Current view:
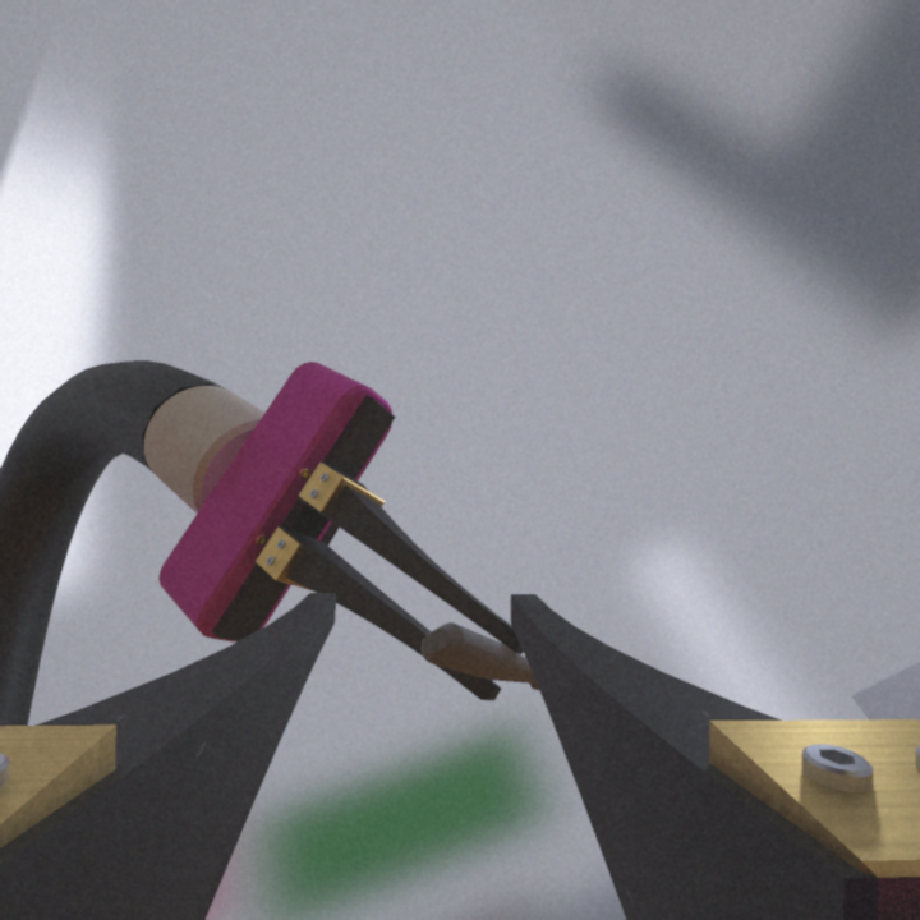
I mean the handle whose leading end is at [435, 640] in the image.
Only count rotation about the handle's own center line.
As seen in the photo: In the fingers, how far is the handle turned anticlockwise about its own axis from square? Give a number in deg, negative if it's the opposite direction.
-30.2
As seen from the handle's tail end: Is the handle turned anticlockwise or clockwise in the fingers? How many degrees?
Anticlockwise, 30.2°
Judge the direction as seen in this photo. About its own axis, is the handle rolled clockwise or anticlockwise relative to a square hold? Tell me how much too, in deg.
Clockwise, 30.2°
